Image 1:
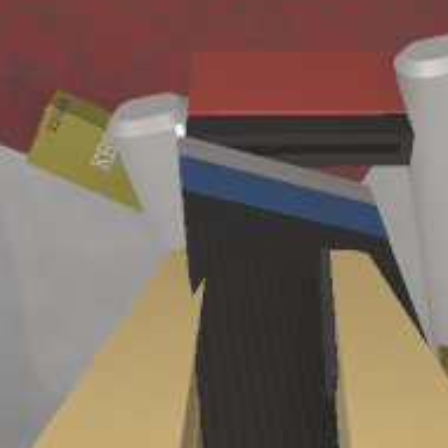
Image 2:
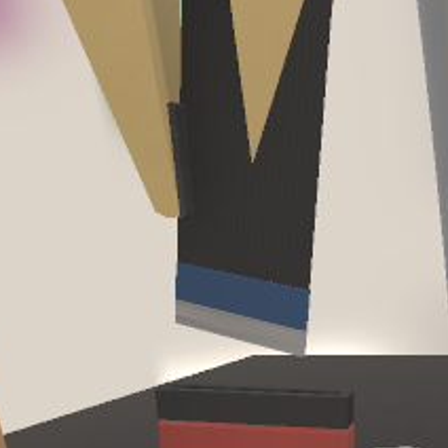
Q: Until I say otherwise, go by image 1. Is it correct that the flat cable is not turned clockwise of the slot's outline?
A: No

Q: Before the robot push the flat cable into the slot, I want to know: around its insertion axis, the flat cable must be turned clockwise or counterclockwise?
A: Counterclockwise

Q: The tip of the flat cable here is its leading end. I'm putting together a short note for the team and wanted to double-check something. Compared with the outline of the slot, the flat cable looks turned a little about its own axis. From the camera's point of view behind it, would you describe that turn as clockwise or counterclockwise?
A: Clockwise

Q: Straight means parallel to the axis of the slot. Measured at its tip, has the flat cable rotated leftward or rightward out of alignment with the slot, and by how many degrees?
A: Leftward, 6.0°

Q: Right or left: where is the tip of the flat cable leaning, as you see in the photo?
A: left

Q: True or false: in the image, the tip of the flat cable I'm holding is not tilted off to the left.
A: False

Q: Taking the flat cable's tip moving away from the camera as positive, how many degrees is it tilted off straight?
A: -1.5°

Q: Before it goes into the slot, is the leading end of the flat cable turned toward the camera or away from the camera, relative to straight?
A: toward

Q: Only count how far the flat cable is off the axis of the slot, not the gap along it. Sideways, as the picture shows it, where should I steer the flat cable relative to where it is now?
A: Further right

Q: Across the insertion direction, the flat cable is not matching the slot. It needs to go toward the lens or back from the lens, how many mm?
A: Back from the lens, 3.7 mm.

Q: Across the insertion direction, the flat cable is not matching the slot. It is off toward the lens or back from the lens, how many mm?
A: Toward the lens, 3.7 mm.

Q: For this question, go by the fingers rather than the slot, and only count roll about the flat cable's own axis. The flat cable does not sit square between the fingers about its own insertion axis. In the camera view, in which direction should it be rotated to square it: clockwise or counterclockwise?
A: Counterclockwise
